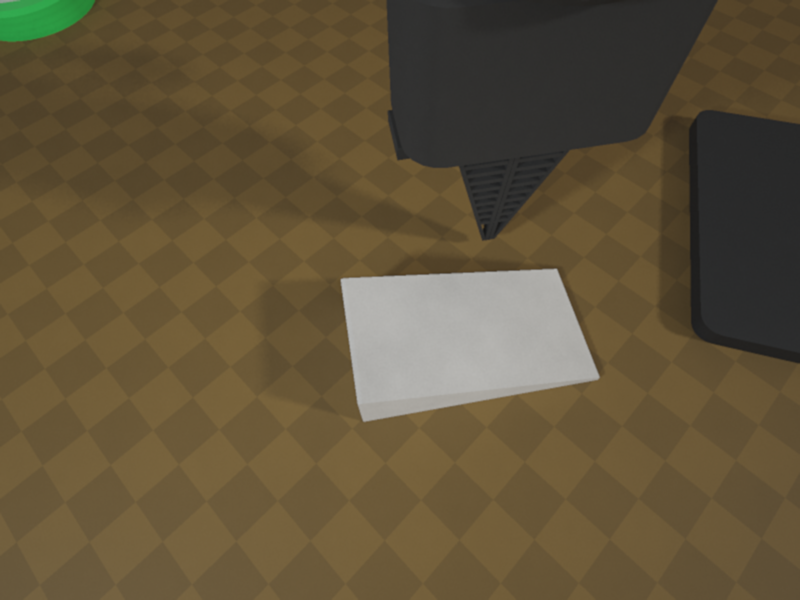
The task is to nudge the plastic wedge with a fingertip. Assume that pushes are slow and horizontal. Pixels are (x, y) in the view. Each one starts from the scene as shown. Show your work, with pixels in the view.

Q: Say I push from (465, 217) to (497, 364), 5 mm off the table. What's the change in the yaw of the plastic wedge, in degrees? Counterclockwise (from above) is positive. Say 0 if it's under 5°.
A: Center of mass: (438, 338)
Looking along the push, its line passes 25 mm left of the center of mass.
Pushing on the left turns it clockwise.
Answer: -39

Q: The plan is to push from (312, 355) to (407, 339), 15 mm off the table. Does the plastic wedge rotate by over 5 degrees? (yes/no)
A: Center of mass: (438, 338)
The line of the push goes through the center of mass.
That leaves almost no lever to turn it.
Answer: no

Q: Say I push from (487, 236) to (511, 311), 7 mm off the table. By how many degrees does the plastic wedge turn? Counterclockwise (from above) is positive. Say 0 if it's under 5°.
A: Center of mass: (438, 338)
Looking along the push, its line passes 38 mm left of the center of mass.
Pushing on the left turns it clockwise.
Answer: -19

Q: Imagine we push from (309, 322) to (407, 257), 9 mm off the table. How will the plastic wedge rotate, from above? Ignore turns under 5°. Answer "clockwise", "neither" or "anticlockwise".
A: Center of mass: (438, 338)
Looking along the push, its line passes 44 mm left of the center of mass.
Pushing on the left turns it clockwise.
Answer: clockwise

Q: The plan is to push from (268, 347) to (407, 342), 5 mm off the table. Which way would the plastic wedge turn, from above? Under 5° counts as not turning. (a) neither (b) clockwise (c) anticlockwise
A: Center of mass: (438, 338)
The line of the push goes through the center of mass.
That leaves almost no lever to turn it.
Answer: a

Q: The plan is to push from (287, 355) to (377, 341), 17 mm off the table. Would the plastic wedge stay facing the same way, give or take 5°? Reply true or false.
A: Center of mass: (438, 338)
The line of the push goes through the center of mass.
That leaves almost no lever to turn it.
Answer: true

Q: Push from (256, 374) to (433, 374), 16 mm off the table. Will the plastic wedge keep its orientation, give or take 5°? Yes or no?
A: Center of mass: (438, 338)
Looking along the push, its line passes 20 mm right of the center of mass.
Pushing on the right turns it counterclockwise.
Answer: No

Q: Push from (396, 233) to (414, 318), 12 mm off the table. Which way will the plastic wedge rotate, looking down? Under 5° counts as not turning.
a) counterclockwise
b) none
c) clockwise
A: Center of mass: (438, 338)
Looking along the push, its line passes 9 mm right of the center of mass.
Pushing on the right turns it counterclockwise.
Answer: a
